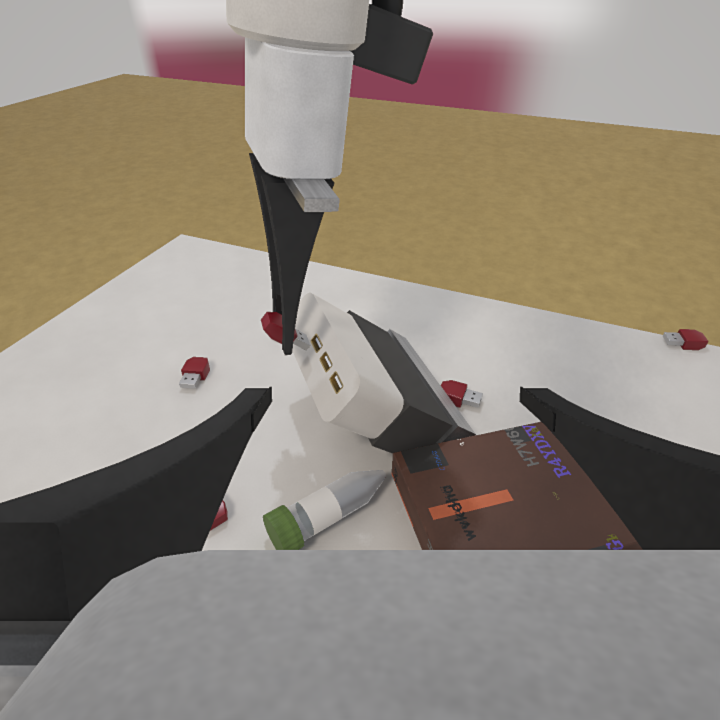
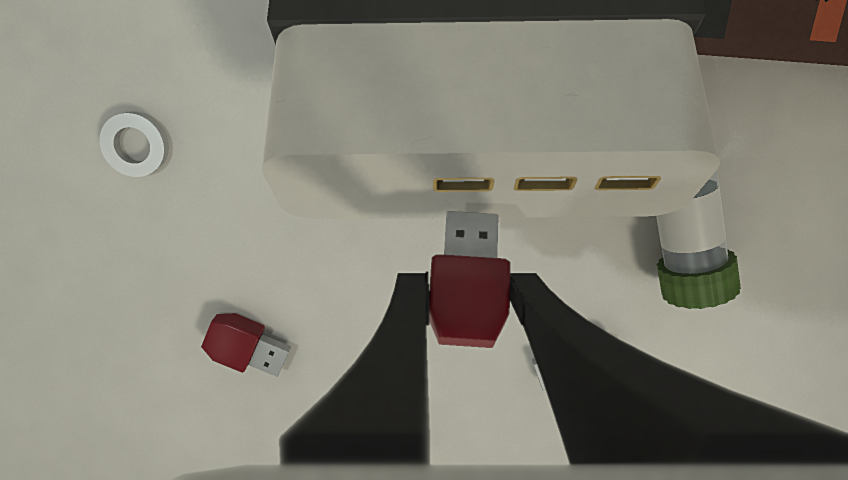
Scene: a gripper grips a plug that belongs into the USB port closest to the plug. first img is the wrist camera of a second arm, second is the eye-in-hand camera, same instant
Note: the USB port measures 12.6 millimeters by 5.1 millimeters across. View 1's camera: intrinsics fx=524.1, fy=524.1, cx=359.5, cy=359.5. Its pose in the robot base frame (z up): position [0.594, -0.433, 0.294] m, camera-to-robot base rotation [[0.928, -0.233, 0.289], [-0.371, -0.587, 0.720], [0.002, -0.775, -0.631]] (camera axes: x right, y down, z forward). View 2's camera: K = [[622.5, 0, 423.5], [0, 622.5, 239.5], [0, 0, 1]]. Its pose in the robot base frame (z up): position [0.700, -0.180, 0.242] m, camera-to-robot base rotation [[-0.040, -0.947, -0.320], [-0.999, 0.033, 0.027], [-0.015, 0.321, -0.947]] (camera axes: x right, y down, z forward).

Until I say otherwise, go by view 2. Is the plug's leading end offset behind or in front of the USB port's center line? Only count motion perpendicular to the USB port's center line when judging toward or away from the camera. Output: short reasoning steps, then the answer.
View 2: tip at [471, 216], USB port at [463, 184]
View 1: tip at [306, 342], USB port at [316, 343]
Let g be the gap along the axis, d the offset away from view 2's camera, and s the offset to the right in view 2
s ≈ 1.8 mm
In view 2 it looks 7.4 mm out along the axis: 0.88 g + 0.47 d = 7.4
In view 1 it looks 2.4 mm across the axis (down is positive): 0.94 d + 0.33 s = 2.4
Solving: g = 7.4 mm, d = 1.9 mm
Answer: behind

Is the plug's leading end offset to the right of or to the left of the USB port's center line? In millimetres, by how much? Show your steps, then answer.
Tip at [471, 216], USB port at [463, 184]
Gap along the axis ≈ 7.3 mm
Pushed straight in, it lands at [471, 188]
Its miss has a component of 7.6 px to the right
Scale that way ≈ 4.22 px/mm
Offset = 7.6 / 4.22 = 1.8 mm
Answer: right, 1.8 mm

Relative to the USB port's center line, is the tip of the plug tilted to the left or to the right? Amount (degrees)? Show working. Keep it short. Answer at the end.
Tip at [471, 216]
30 mm back along its center line: [466, 341]
If it were straight, that would be at [476, 342]
The difference has a component of 9.6 px to the left
At about 4.65 px/mm, that's 9.6 / 4.65 = 2.1 mm
Its back end leans asin(2.1 / 30) = 4° that way, so its tip points to the right
Answer: right, 4 degrees
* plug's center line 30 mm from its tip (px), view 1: [265, 320]
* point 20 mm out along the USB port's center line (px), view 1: [291, 330]
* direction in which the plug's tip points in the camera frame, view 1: [0.72, 0.40, 0.57]
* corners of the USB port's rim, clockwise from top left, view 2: [436, 179], [490, 179], [489, 189], [436, 189]
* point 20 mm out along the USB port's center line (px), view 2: [465, 263]
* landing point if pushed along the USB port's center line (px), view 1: [315, 347]
